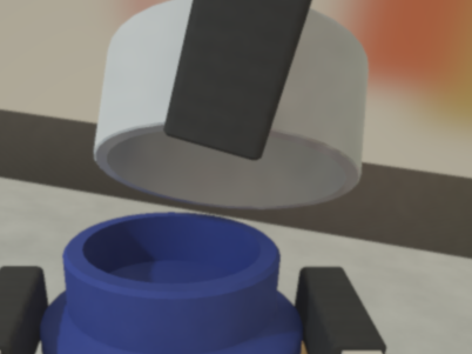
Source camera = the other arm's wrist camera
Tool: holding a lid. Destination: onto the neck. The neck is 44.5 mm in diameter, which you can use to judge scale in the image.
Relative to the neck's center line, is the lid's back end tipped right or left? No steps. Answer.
Right
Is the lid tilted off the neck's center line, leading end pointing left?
Yes
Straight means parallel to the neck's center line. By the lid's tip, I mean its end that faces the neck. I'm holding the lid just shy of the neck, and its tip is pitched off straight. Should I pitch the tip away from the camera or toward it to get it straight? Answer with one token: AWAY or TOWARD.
AWAY
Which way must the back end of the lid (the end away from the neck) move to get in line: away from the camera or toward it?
Toward it
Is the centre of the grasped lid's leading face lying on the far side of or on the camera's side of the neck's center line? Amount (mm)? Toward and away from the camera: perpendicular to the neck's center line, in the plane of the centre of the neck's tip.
Camera's side, 0.4 mm
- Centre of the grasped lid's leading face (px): (223, 176)
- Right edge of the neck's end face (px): (275, 246)
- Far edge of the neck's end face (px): (176, 212)
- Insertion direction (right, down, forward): [0.00, 0.91, 0.42]
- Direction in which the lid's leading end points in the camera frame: [-0.11, 0.99, -0.12]
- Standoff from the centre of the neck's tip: 14.6 mm
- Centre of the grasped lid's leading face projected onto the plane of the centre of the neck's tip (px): (220, 246)
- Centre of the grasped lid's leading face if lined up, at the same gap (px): (171, 174)
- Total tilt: 32°
